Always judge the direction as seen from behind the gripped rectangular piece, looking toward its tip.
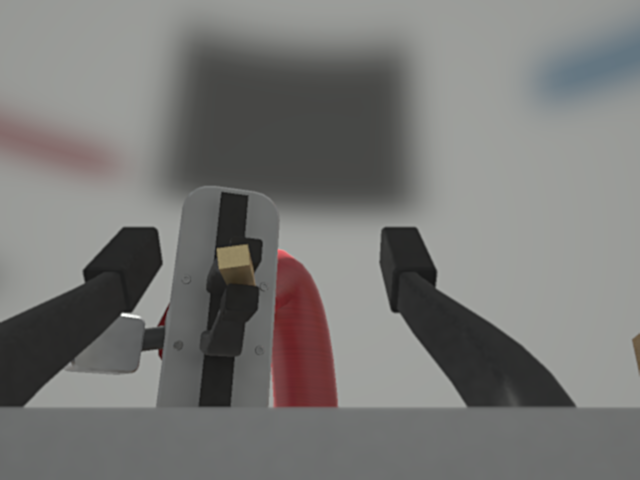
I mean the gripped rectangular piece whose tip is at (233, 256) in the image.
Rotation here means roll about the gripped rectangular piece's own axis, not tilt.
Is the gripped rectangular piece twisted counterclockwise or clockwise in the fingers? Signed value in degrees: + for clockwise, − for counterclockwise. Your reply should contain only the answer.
+11.0
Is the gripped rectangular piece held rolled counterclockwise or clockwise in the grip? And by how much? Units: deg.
clockwise, 11.0°
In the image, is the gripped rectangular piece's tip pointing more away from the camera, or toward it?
toward
